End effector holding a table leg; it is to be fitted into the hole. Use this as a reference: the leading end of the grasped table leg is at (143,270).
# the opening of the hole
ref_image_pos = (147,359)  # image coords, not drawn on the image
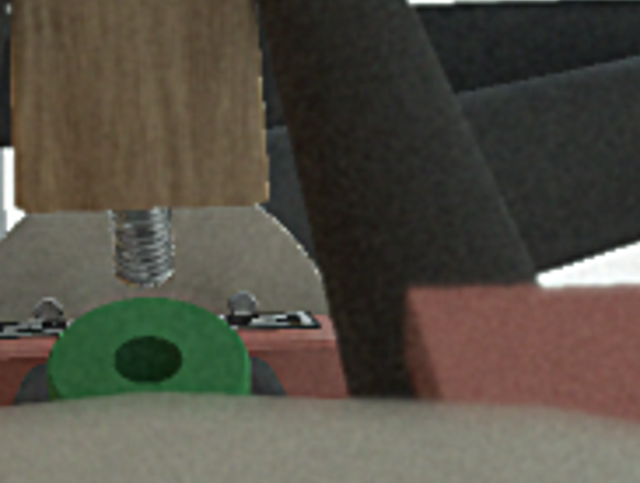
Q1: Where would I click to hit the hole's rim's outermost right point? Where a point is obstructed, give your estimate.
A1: (182,358)
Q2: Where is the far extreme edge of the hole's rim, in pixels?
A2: (146,336)
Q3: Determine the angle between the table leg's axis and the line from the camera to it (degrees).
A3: 53 degrees
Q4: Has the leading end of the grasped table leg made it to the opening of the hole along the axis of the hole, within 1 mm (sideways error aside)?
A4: no
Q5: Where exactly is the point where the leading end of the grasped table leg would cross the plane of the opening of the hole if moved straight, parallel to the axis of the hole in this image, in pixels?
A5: (147,370)
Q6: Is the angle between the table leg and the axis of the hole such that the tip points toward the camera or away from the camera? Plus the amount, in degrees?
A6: 0 degrees
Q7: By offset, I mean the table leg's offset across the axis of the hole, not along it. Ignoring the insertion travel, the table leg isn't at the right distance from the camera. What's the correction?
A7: Move it farther from the camera.
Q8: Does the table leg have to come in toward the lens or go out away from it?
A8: out
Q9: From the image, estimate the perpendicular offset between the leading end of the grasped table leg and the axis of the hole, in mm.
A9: 1.7 mm
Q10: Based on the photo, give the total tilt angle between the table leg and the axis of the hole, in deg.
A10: 0 degrees
